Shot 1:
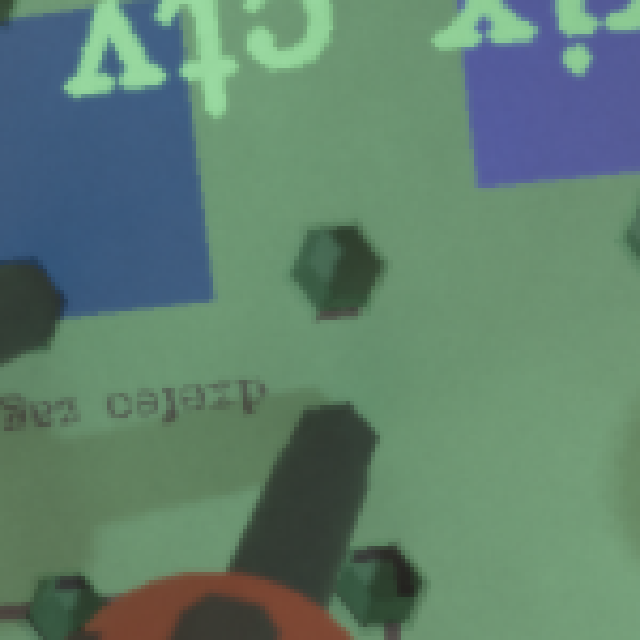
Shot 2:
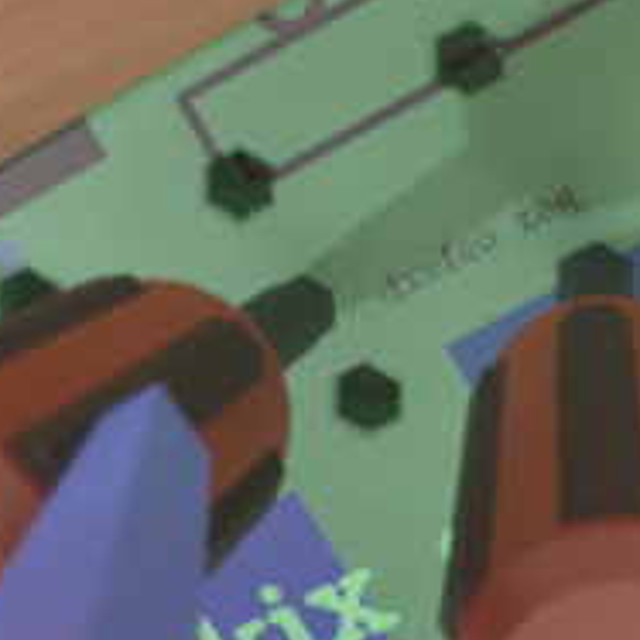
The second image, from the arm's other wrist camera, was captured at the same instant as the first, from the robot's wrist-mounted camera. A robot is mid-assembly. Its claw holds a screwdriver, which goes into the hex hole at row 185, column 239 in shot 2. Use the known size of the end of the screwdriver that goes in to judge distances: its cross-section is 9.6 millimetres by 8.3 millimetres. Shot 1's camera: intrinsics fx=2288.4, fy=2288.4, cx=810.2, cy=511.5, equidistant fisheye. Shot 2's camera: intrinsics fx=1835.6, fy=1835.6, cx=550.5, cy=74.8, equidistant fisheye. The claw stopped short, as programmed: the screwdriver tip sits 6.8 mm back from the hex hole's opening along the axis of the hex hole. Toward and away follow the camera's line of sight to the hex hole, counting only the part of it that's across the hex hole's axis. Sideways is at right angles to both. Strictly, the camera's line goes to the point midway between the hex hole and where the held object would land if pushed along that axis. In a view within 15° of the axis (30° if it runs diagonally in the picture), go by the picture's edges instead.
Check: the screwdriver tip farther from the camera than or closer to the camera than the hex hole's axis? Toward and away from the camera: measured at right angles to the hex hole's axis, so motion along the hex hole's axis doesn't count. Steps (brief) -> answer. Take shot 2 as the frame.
Shot 2: tip at (304, 307), hex hole at (239, 185)
Shot 1: tip at (335, 441), hex hole at (377, 587)
Let g be the gap along the axis, d the offset away from shot 2's camera, and s the offset to the right in shot 2
s ≈ 15.7 mm
In shot 2 it looks 7.5 mm out along the axis: 0.27 g + 0.95 d - 0.11 s = 7.5
In shot 1 it looks -10.6 mm out along the axis: 0.3 g - 0.87 d - 0.38 s = -10.6
Solving: g = 7.0 mm, d = 7.7 mm
So: Farther
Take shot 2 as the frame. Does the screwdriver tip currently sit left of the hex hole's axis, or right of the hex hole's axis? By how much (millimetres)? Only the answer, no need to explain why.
Right, 15.7 mm
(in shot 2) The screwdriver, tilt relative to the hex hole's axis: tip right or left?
Right
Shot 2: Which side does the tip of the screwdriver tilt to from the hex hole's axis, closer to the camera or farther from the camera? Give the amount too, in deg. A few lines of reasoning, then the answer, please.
Tip at (304, 307)
50 mm back along its center line: (200, 382)
If it were straight, that would be at (242, 441)
The difference has a component of 26.3 px closer to the camera
At about 8.76 px/mm, that's 26.3 / 8.76 = 3.0 mm
Its tail end leans asin(3.0 / 50) = 3° that way, so its tip points farther from the camera
So: Farther, 3°
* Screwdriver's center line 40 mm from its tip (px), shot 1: (272, 601)
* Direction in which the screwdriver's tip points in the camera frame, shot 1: [-0.06, -0.37, 0.93]
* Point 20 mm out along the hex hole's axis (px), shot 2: (212, 221)
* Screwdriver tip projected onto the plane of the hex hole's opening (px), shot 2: (311, 293)
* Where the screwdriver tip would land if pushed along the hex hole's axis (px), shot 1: (346, 428)
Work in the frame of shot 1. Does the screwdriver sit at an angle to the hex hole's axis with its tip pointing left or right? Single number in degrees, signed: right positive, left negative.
-2
